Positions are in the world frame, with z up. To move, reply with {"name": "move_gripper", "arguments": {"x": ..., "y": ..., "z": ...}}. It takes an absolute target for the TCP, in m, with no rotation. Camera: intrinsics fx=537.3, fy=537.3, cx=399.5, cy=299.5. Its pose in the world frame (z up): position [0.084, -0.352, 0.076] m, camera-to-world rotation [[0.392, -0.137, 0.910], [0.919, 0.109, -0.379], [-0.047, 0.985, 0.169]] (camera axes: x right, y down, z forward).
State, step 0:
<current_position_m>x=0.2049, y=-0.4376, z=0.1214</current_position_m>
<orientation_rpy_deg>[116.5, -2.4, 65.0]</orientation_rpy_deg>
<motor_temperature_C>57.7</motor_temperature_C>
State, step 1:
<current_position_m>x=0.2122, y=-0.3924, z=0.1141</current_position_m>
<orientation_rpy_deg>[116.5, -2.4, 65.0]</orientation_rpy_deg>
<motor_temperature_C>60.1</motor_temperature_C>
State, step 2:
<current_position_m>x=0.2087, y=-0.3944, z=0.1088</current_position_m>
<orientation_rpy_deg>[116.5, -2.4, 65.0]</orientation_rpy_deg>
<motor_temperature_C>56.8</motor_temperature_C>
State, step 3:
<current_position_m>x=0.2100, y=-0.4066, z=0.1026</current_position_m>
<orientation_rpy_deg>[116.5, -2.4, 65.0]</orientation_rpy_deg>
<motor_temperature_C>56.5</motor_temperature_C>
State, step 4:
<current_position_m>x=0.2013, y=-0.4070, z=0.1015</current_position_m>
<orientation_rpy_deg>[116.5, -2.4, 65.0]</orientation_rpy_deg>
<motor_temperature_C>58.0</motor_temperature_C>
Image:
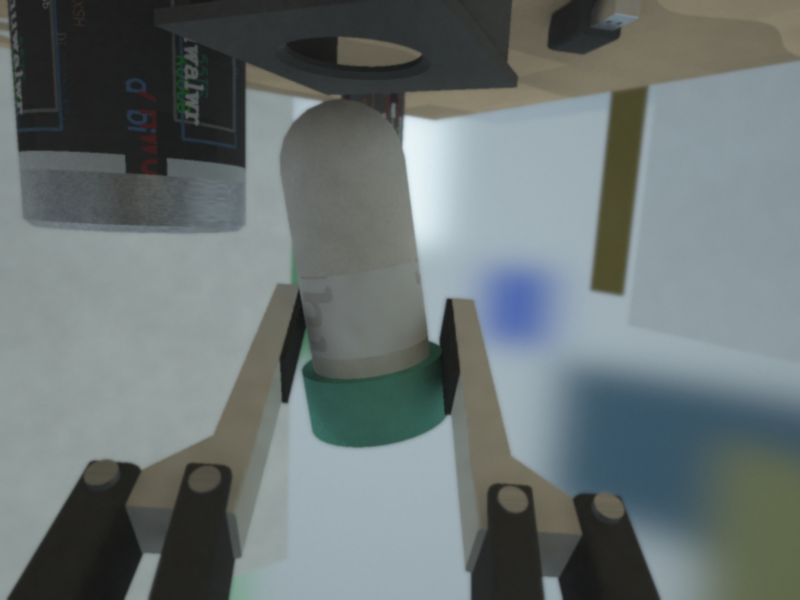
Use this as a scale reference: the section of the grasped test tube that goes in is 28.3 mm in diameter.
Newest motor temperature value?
58.0 C
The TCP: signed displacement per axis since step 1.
x=-0.0109, y=-0.0146, z=-0.0126
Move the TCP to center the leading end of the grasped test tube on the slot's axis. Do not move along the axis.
{"name": "move_gripper", "arguments": {"x": 0.1999, "y": -0.4014, "z": 0.1015}}
